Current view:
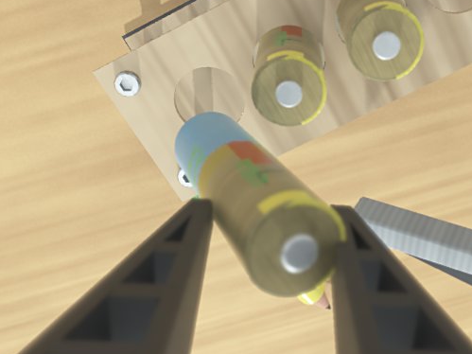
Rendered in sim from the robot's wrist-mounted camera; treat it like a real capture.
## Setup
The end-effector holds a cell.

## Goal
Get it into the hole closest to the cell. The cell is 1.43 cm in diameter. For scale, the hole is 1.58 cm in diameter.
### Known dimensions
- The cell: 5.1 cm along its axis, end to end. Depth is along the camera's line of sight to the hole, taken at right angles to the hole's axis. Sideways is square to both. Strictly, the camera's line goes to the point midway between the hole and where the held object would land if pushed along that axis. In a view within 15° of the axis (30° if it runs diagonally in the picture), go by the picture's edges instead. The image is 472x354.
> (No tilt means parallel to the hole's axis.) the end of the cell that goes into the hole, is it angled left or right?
left
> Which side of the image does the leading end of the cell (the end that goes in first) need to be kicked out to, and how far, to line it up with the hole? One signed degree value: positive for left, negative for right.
-17°
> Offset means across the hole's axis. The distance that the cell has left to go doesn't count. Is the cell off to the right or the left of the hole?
It's off to the right.
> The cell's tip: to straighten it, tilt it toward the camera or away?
Toward, by 13°.
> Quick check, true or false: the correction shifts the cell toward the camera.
True
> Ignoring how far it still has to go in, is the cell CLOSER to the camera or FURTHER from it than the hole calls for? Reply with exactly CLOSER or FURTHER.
FURTHER
